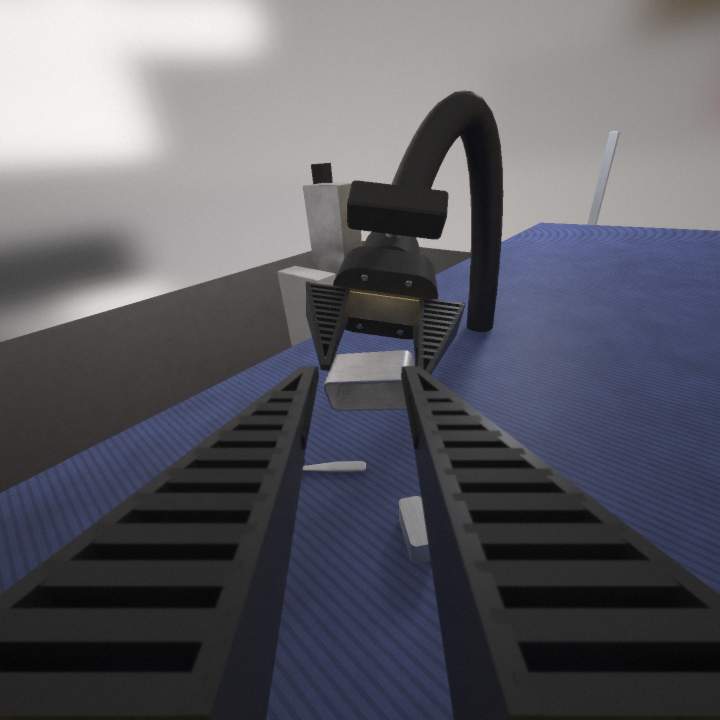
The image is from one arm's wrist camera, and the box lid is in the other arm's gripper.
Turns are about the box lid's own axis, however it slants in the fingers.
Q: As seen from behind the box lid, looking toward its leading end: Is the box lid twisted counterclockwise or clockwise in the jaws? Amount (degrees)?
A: 17° clockwise

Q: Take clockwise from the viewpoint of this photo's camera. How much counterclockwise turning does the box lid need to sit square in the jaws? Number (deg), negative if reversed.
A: -17
